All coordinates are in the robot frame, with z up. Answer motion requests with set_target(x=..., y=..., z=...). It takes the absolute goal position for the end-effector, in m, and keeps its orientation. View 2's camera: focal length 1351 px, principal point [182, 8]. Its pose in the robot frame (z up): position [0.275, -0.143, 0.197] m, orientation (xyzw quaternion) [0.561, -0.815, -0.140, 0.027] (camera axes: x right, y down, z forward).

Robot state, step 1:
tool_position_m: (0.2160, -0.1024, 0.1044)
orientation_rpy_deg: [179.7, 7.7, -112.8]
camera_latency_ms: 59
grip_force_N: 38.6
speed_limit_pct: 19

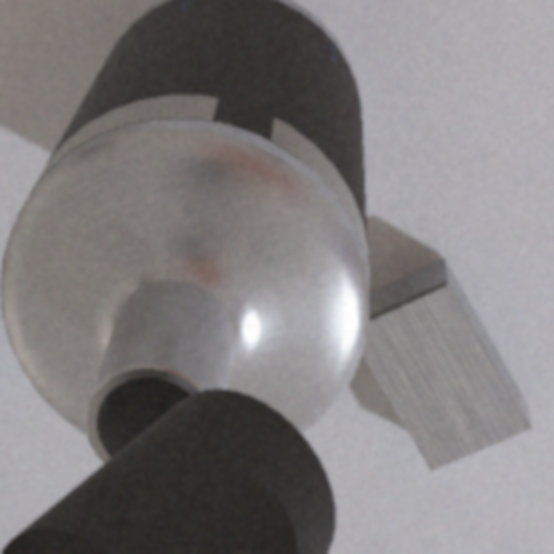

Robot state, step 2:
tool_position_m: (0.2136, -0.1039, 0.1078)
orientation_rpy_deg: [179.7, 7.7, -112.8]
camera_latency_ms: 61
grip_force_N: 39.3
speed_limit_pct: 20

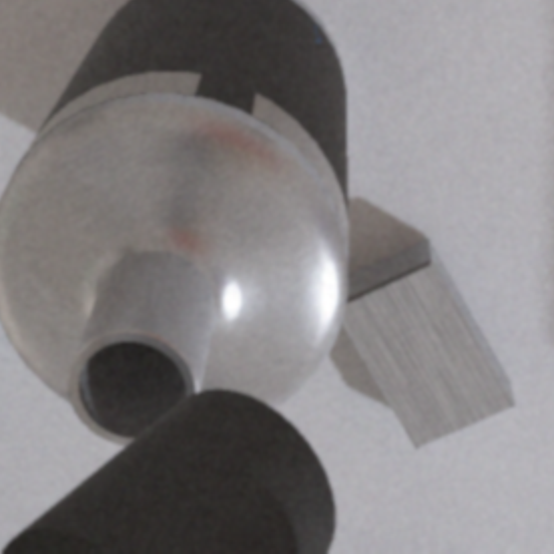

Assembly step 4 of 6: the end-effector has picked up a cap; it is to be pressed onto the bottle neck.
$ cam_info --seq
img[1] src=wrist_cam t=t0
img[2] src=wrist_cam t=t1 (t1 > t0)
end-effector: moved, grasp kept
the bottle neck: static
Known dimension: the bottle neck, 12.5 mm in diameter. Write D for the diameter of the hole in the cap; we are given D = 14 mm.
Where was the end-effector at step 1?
(0.2160, -0.1024, 0.1044)
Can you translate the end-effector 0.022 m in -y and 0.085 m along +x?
set_target(x=0.2986, y=-0.1259, z=0.1078)
